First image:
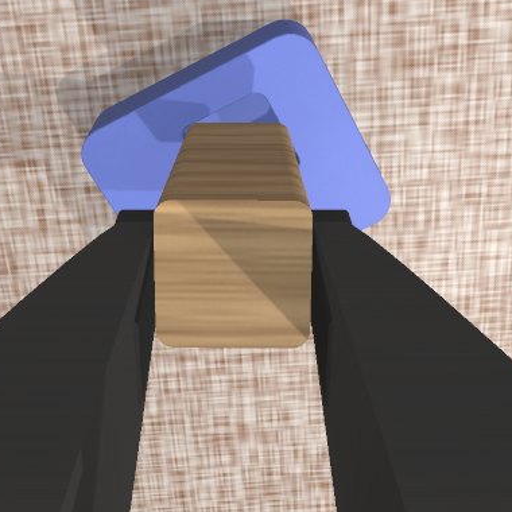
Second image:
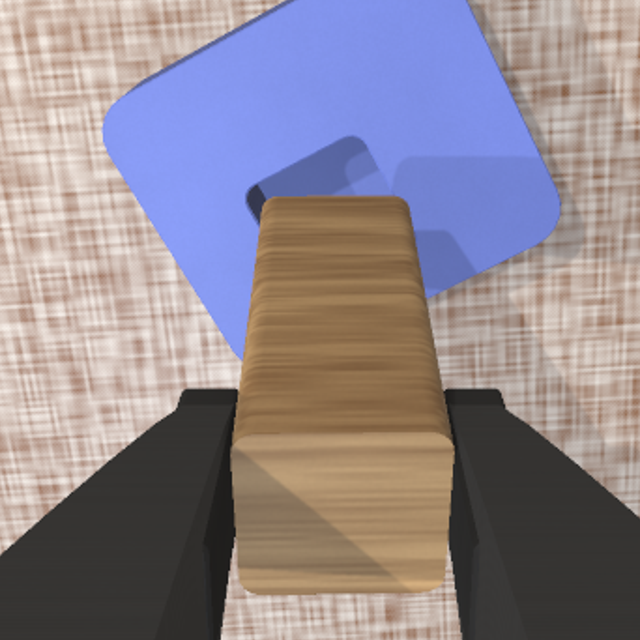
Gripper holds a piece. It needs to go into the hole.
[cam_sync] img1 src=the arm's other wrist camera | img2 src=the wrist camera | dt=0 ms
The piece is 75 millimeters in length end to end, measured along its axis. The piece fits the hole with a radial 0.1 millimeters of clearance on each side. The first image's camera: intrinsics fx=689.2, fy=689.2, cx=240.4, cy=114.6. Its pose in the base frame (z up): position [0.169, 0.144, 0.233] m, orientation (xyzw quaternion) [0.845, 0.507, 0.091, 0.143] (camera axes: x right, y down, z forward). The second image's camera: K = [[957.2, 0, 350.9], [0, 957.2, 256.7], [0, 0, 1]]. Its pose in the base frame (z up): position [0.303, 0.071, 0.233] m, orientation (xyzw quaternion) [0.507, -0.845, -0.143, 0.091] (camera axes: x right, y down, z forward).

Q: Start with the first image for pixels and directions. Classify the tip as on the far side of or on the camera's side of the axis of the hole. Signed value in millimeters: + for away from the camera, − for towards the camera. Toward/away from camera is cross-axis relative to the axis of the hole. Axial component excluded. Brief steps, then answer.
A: The first image: tip at (237, 172), hole at (241, 149)
The second image: tip at (335, 261), hole at (331, 219)
Let g be the gap along the axis, d the offset away from the first image's camera, and s the offset to the right in the first image
s ≈ -1.2 mm
In the first image it looks 6.8 mm out along the axis: 0.38 g + 0.92 d + 0.01 s = 6.8
In the second image it looks 8.7 mm out along the axis: 0.3 g - 0.95 d + 0.06 s = 8.7
Solving: g = 22.8 mm, d = -2.0 mm
Final answer: -2.0

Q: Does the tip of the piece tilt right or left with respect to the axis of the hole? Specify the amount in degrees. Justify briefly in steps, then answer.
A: Tip at (237, 172)
50 mm back along its center line: (235, 230)
If it were straight, that would be at (238, 262)
The difference has a component of 3.3 px left
At about 4.38 px/mm, that's 3.3 / 4.38 = 0.8 mm
Its back end leans asin(0.8 / 50) = 1° that way, so its tip points right
Final answer: 1 degree right

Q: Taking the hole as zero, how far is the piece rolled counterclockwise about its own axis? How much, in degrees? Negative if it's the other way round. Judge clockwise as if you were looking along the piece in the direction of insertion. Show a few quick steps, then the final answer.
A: Across its tip, its midline runs from (187, 171) to (288, 172)
Matched to the hole, that would run from (193, 194) to (282, 149)
So it's rolled about 28° clockwise
Final answer: -28

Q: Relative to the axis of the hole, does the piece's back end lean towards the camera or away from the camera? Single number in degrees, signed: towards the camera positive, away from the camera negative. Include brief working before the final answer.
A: If it were straight, the piece would be seen about 24° from end-on
It's seen about 15° from end-on
Its back end leans 24 - 15 = 9° towards the camera, so its tip points away from the camera
Final answer: 9

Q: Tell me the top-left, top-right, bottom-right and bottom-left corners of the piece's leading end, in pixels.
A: (186, 122), (289, 123), (287, 220), (187, 220)

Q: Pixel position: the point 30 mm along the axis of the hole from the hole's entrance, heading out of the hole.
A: (242, 188)

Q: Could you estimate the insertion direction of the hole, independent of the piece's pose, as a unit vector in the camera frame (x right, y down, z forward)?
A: [-0.01, -0.34, 0.94]

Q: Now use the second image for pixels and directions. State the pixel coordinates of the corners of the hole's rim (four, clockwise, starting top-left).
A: (240, 193), (358, 131), (419, 244), (305, 302)

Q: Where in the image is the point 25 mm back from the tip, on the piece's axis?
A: (337, 326)

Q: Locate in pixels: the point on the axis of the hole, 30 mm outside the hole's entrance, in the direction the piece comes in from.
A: (329, 263)

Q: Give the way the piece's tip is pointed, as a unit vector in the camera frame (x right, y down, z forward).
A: [-0.03, -0.48, 0.88]

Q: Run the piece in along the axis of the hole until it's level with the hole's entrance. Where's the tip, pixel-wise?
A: (336, 227)

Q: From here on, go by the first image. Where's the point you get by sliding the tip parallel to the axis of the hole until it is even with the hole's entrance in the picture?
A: (237, 143)
